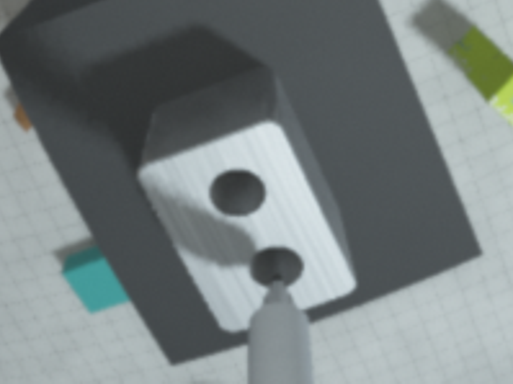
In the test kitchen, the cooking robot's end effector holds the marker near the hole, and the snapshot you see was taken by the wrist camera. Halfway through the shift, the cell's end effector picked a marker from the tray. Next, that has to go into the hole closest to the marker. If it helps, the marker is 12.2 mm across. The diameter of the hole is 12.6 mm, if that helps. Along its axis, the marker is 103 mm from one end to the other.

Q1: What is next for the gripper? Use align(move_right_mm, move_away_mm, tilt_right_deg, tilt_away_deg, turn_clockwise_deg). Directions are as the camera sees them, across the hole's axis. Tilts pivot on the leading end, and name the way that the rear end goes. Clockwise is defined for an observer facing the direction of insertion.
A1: align(0.0, 0.0, 2, 0, 0)
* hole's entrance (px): (276, 267)
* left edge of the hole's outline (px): (248, 269)
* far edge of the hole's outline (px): (278, 289)
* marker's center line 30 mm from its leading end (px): (279, 355)
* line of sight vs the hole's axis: 33.7°
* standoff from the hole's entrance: 3 mm
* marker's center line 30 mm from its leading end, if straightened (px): (283, 355)
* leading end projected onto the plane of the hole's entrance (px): (276, 267)
